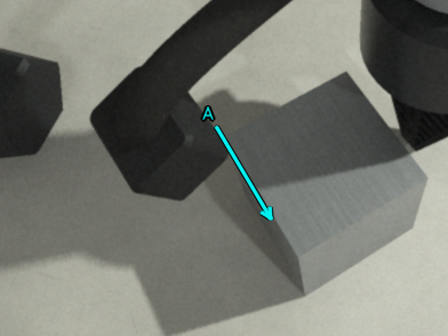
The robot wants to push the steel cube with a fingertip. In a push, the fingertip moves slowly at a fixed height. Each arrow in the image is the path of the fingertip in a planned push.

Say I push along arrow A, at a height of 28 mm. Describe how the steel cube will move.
It slides, and turns counterclockwise by about 45° (seen from above).
